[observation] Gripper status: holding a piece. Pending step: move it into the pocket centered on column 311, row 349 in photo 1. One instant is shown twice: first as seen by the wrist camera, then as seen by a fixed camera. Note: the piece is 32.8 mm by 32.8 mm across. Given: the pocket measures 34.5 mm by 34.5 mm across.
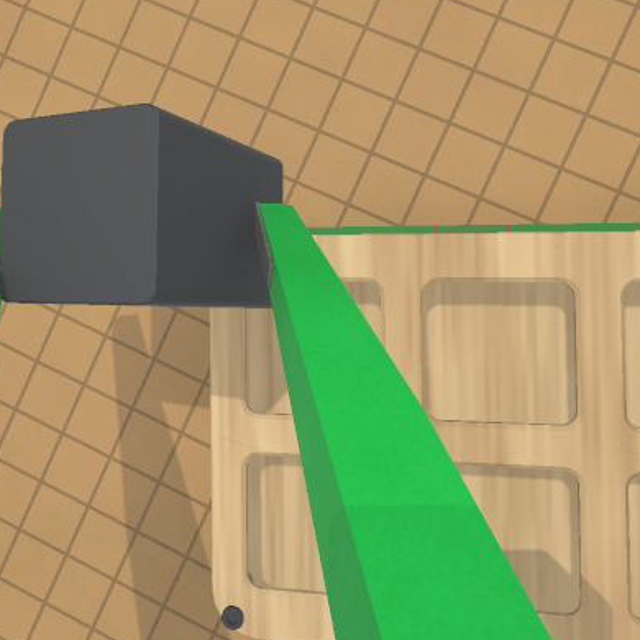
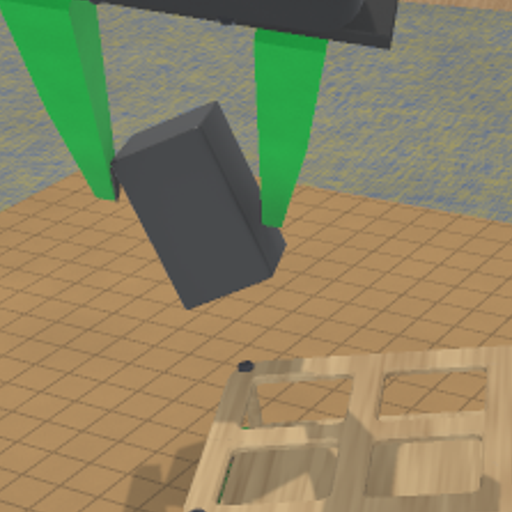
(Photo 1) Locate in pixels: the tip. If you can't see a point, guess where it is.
(215, 234)
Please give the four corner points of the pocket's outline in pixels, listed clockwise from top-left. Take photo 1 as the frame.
(243, 281), (380, 281), (382, 419), (244, 414)
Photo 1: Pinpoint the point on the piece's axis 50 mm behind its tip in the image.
(86, 209)
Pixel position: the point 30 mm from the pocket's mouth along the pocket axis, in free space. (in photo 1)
(305, 364)
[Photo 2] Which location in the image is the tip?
(237, 277)
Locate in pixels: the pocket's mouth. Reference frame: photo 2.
(296, 398)
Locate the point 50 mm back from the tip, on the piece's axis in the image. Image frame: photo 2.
(169, 142)
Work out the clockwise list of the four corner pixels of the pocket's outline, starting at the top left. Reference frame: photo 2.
(253, 377), (353, 370), (343, 422), (237, 428)
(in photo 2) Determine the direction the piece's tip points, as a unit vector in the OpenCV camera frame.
[0.39, 0.83, 0.40]
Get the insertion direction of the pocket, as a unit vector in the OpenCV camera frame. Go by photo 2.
[0.10, 0.85, 0.52]
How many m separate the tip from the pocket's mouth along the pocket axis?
0.0319 m
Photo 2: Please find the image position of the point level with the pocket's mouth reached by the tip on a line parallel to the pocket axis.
(251, 361)
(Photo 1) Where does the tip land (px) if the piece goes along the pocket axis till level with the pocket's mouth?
(234, 236)
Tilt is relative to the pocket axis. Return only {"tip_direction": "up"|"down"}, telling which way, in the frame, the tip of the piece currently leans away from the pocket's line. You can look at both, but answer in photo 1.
{"tip_direction": "down"}
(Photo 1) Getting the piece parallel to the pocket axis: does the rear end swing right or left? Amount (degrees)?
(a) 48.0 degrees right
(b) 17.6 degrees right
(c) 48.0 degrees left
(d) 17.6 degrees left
b
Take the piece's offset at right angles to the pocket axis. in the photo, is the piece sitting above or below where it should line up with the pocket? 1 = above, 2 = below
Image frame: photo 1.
1
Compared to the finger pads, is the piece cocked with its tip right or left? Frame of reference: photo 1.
Right
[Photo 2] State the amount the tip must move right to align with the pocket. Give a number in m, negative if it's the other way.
0.0128
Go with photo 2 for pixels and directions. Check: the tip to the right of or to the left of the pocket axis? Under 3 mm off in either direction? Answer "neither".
Left
